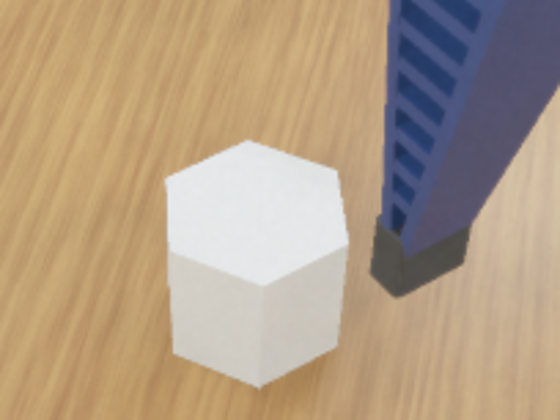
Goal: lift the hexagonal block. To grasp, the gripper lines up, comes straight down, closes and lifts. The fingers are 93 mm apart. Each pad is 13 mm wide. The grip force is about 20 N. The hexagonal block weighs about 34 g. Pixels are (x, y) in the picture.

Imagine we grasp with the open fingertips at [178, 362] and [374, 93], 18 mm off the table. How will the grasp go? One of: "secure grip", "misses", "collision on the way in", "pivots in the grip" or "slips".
secure grip
